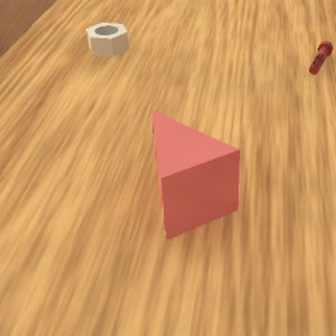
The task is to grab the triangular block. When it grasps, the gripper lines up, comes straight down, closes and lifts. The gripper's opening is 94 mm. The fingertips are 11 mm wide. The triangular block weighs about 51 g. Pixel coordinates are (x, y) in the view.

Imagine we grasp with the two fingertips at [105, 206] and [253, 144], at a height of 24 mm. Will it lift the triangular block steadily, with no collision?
Yes.
